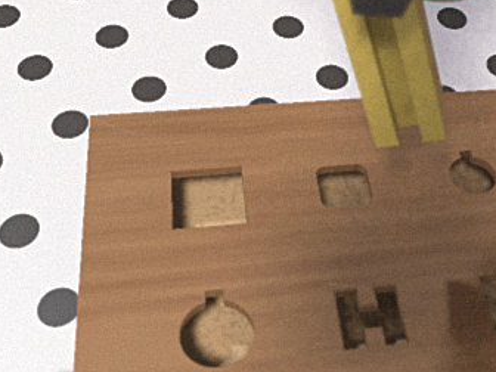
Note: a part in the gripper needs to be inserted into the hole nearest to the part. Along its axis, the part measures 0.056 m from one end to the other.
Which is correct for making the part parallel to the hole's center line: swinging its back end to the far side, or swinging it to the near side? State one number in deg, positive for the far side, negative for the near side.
6
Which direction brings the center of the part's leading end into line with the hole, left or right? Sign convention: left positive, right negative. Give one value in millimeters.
0.9
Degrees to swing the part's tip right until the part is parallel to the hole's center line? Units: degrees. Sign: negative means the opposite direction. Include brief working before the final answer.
Tip at (410, 119)
20 mm back along its center line: (387, 28)
If it were straight, that would be at (427, 21)
The difference has a component of 38.6 px left
At about 7.02 px/mm, that's 38.6 / 7.02 = 5.5 mm
Its back end leans asin(5.5 / 20) = 16° that way, so its tip points right
Answer: -16
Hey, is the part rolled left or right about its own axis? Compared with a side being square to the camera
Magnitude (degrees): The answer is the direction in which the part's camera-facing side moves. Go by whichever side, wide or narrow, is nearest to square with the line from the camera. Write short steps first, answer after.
Across its tip, its midline runs from (381, 123) to (440, 115)
Square to the camera, that would run from (381, 126) to (439, 112)
So it's rolled about 9° left
Answer: Left, 9°
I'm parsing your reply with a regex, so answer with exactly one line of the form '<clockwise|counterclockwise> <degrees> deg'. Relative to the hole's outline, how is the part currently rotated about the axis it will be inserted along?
clockwise 11 deg
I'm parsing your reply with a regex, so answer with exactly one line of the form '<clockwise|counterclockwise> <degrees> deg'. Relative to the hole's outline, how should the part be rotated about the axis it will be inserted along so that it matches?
counterclockwise 11 deg
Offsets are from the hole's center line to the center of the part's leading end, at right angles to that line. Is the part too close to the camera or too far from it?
Too far
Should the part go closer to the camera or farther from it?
Closer
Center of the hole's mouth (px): (371, 315)
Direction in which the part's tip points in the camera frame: [0.20, 0.75, 0.62]
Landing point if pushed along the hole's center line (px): (383, 274)
